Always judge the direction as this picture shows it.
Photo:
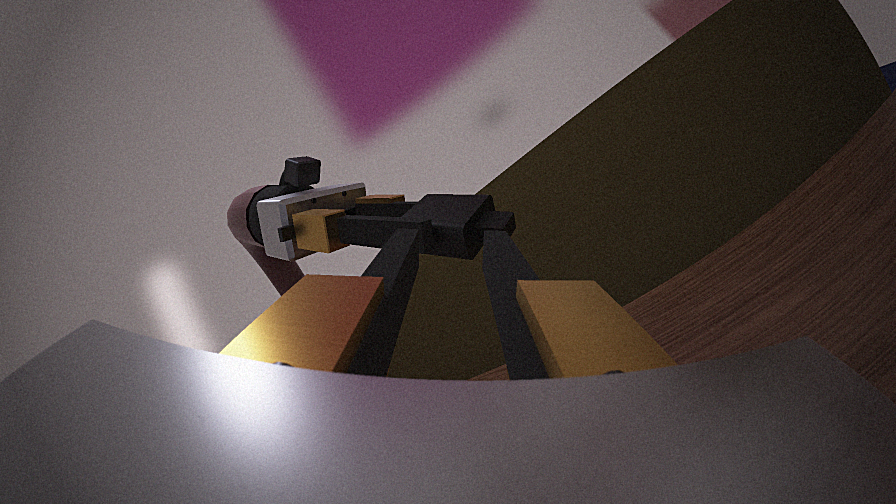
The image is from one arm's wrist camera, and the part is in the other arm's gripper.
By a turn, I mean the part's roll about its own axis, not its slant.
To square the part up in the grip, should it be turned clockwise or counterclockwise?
clockwise
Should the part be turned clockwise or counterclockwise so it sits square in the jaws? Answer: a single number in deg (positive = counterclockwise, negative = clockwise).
-20
